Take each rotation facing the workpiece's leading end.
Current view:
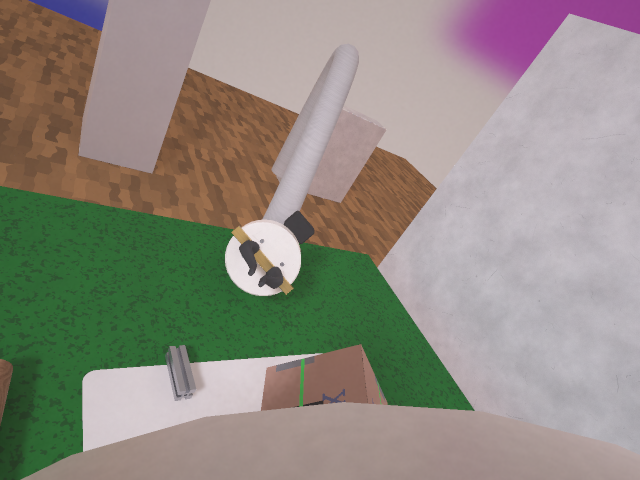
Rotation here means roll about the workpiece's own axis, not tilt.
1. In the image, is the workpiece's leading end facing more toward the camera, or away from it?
away
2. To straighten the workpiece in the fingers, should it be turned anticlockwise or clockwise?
anticlockwise
